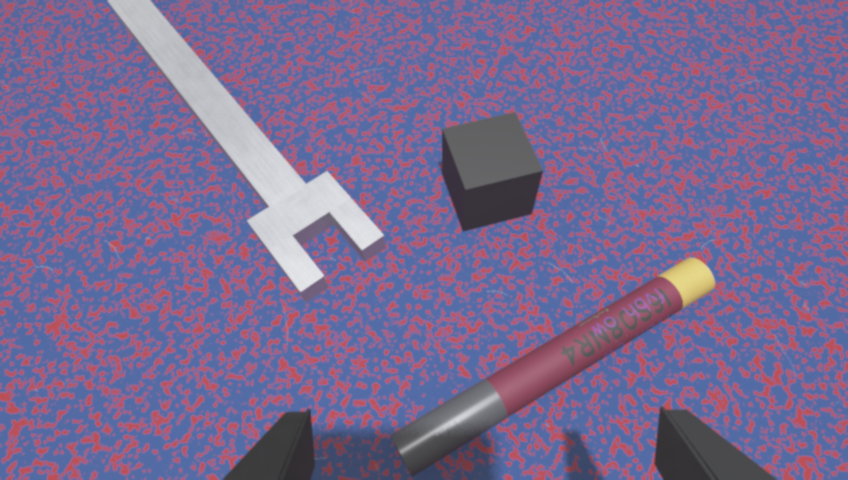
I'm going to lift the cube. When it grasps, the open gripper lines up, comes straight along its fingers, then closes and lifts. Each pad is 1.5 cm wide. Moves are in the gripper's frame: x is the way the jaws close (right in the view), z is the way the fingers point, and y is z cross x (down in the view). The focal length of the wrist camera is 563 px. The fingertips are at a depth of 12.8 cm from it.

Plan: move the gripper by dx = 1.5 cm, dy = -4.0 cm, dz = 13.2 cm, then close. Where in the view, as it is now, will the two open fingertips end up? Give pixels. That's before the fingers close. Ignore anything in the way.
[403, 176] and [583, 173]

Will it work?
Yes.

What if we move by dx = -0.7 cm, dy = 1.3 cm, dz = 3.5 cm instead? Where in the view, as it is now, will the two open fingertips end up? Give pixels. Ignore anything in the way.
[317, 403] and [582, 401]

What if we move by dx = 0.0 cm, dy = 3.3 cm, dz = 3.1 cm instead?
[342, 472] and [606, 471]

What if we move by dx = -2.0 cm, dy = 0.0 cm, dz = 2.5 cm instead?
[258, 383] and [546, 381]

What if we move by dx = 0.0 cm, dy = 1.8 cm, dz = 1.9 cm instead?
[332, 453] and [623, 452]
